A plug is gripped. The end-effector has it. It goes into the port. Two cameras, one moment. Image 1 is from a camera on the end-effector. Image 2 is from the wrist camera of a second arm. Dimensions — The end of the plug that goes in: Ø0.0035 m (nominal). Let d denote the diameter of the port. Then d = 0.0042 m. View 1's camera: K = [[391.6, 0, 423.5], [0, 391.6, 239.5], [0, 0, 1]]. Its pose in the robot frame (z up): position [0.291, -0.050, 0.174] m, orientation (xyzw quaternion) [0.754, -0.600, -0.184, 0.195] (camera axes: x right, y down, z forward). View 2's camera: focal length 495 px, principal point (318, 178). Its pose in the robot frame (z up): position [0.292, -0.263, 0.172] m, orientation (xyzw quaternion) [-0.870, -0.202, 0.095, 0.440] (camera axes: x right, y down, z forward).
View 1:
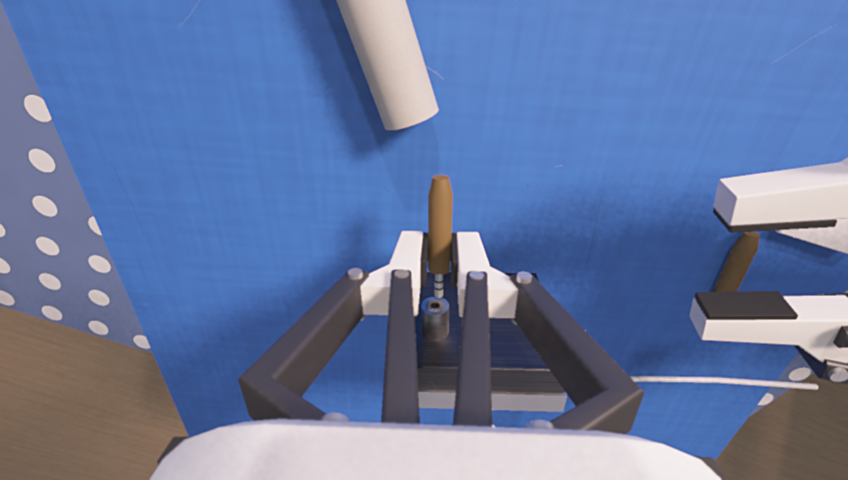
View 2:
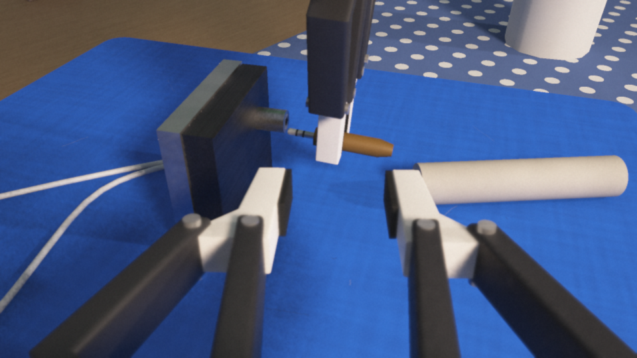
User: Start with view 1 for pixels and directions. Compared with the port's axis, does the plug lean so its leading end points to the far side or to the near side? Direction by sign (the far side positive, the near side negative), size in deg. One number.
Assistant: -3
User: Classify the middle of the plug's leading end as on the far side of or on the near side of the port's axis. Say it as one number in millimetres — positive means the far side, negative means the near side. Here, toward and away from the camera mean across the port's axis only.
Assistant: 5
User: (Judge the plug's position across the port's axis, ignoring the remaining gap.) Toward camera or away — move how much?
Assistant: 5 mm toward the camera.
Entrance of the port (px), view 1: (435, 305)
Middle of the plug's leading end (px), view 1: (438, 296)
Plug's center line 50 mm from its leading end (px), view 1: (440, 185)
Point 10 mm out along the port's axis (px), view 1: (435, 286)
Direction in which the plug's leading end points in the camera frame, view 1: [0.00, 0.89, 0.46]
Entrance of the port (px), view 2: (286, 121)
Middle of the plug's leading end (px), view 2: (288, 131)
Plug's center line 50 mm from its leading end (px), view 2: (385, 149)
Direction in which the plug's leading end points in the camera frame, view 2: [-0.97, -0.19, 0.14]
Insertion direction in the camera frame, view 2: [-0.98, -0.14, 0.17]
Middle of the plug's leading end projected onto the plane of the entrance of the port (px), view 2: (285, 130)
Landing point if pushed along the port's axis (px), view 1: (438, 298)
